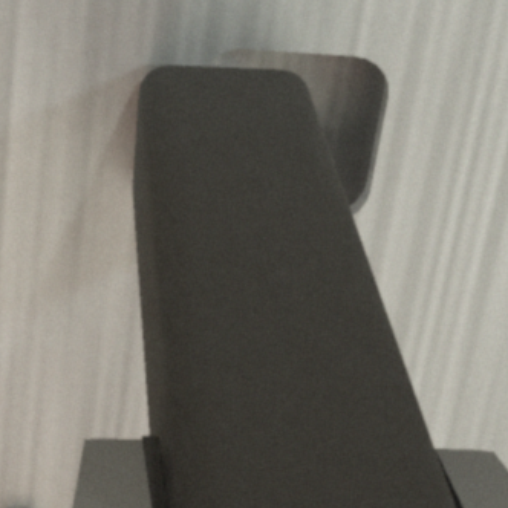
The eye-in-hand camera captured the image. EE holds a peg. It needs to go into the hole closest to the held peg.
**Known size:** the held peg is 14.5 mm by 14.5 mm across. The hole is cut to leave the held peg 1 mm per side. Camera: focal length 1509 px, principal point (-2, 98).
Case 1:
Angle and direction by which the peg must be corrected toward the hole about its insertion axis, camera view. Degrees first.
2.2° clockwise
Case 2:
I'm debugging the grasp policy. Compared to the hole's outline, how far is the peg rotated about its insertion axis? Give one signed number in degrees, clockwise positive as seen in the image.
-2.2°
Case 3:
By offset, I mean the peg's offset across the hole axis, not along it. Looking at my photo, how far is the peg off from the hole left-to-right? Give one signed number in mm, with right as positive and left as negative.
-6 mm
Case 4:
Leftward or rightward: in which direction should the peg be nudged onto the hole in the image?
Rightward
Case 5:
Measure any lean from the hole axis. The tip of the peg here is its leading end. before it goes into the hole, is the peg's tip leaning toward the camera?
no
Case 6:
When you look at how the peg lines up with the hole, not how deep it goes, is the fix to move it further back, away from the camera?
Yes
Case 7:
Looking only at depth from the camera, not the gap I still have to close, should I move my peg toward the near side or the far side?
Toward the far side.
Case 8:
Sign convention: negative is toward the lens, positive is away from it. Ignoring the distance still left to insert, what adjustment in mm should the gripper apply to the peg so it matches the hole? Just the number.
2
